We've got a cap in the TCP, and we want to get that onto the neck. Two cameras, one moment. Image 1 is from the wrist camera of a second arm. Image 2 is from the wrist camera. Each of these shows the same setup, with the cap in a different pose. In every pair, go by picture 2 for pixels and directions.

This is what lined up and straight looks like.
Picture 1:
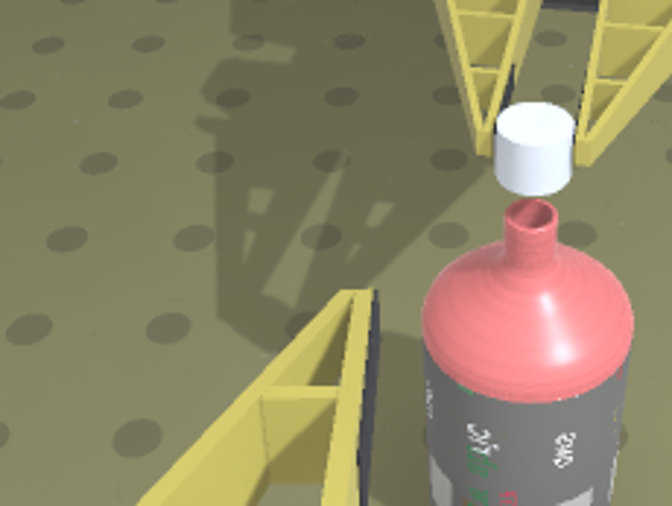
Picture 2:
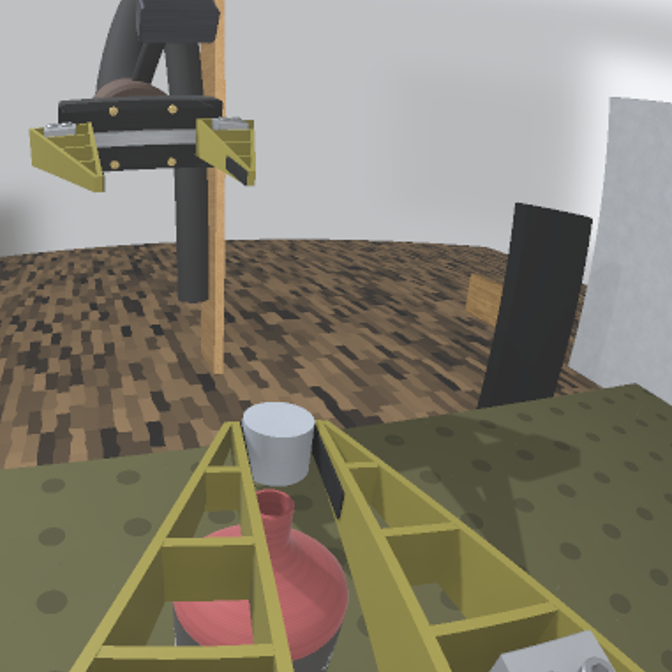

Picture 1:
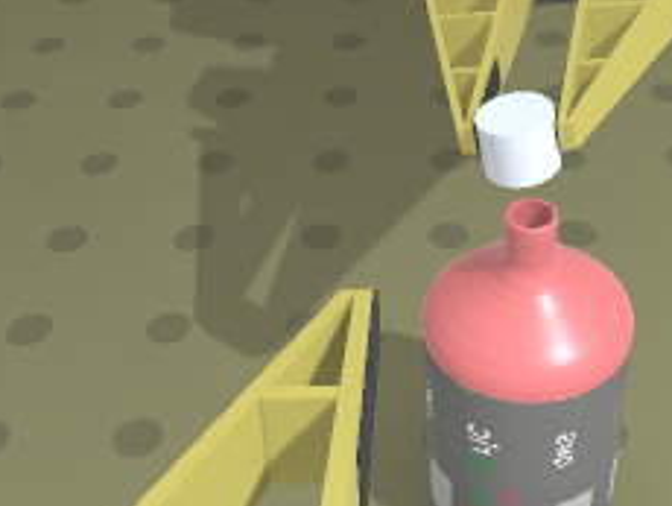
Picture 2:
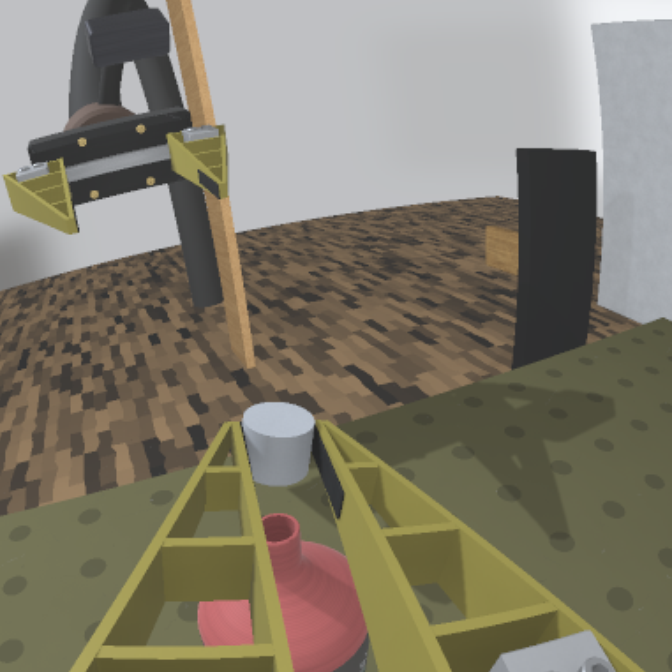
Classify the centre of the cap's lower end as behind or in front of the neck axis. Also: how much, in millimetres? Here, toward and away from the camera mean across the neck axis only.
4 mm behind
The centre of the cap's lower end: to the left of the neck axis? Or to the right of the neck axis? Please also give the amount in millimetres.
1 mm right
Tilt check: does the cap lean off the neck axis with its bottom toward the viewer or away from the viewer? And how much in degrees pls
1° toward
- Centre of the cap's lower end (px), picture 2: (274, 466)
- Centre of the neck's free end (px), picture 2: (276, 528)

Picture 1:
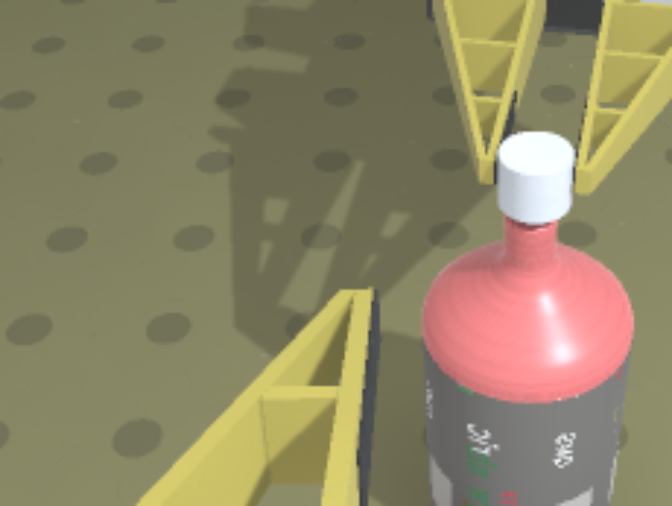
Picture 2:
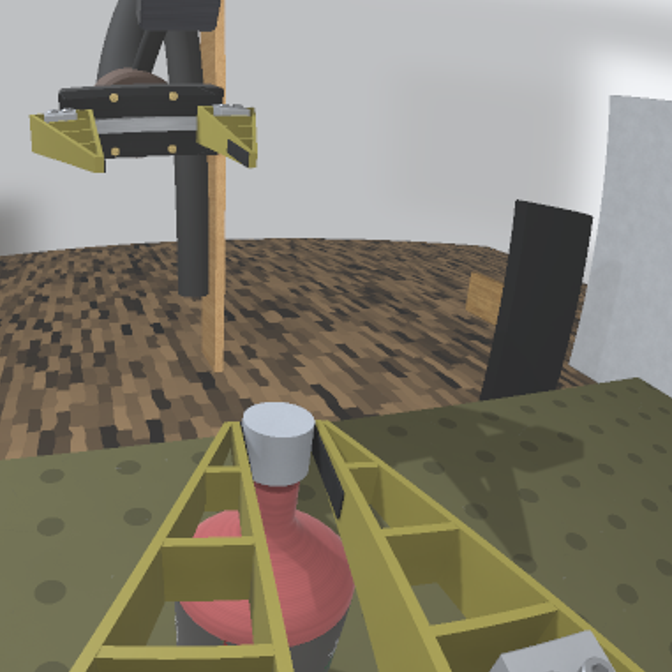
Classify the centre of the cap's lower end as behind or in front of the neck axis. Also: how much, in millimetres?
0 mm
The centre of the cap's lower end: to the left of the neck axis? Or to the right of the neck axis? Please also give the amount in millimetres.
1 mm left
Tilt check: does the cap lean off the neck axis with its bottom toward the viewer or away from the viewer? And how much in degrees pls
0°
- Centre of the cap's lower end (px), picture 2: (274, 466)
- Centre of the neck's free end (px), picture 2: (275, 479)

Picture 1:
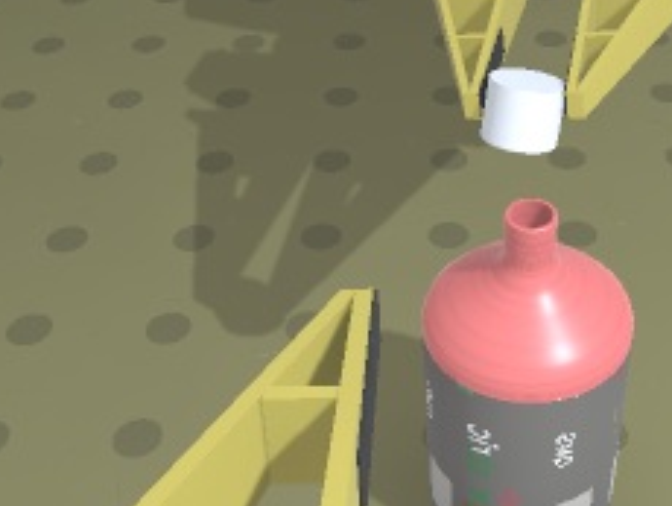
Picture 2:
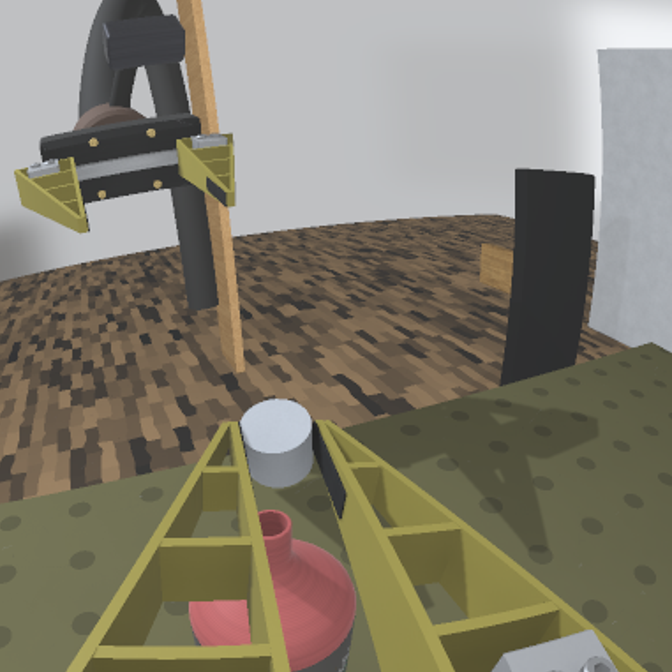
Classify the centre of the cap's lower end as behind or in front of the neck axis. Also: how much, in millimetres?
1 mm behind
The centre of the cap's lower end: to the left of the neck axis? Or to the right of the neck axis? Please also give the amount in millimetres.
4 mm right
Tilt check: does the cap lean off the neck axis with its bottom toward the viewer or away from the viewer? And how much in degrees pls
17° away
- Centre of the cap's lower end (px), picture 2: (279, 460)
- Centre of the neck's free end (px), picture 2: (269, 523)

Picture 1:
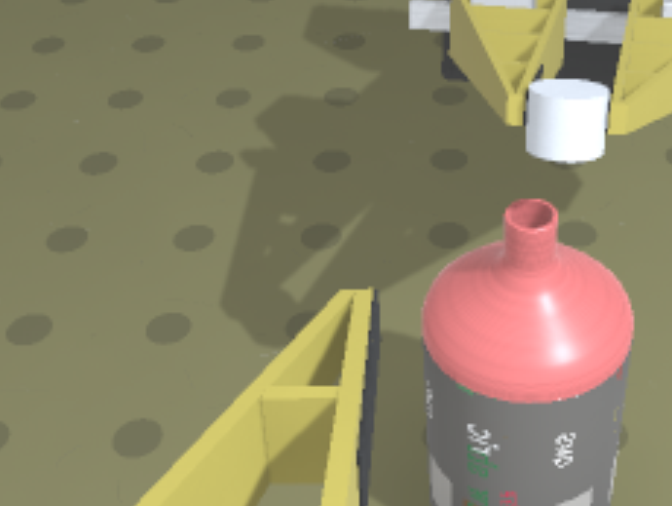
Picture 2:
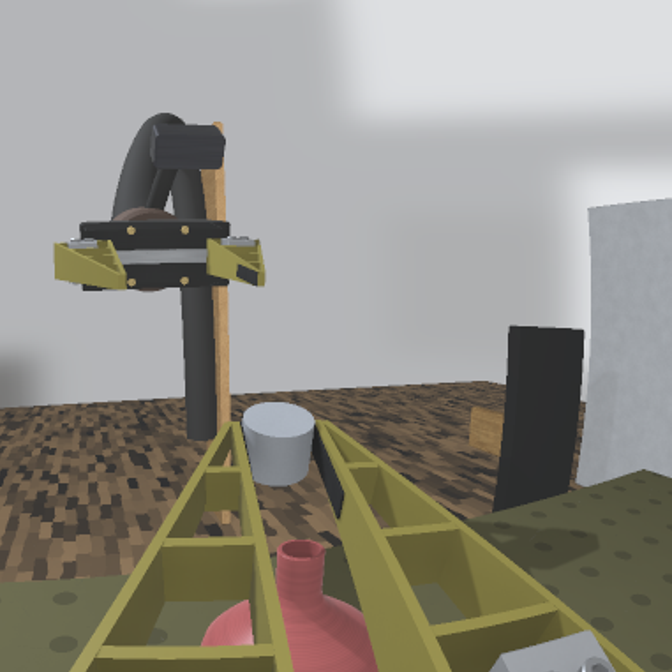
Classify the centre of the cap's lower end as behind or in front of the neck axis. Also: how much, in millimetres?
2 mm behind
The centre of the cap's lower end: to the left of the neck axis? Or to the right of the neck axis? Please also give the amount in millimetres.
8 mm left
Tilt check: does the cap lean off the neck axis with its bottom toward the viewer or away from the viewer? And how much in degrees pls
17° away
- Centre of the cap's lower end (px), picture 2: (274, 466)
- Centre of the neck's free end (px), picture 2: (301, 549)

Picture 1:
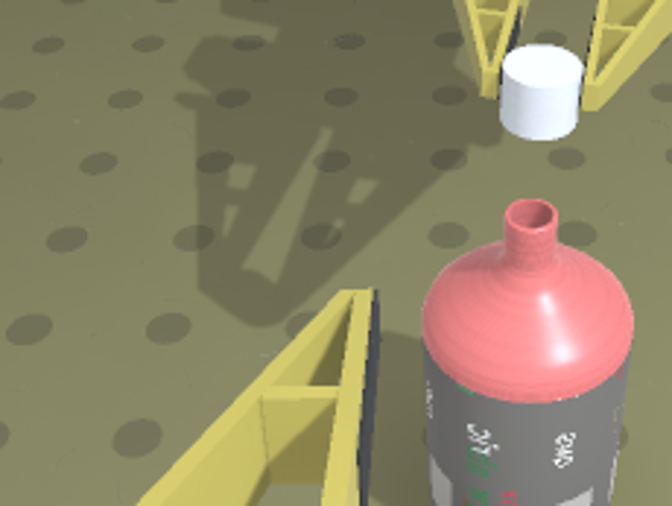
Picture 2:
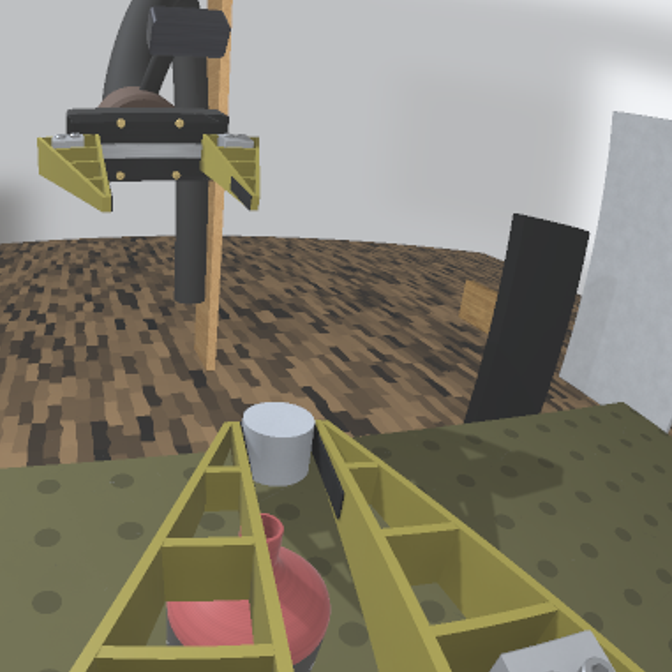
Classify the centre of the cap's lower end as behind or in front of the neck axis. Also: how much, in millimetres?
4 mm in front
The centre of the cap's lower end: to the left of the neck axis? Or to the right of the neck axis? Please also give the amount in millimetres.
1 mm right
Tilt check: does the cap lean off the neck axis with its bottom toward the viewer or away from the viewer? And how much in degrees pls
0°
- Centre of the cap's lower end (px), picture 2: (274, 466)
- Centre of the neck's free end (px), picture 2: (262, 526)
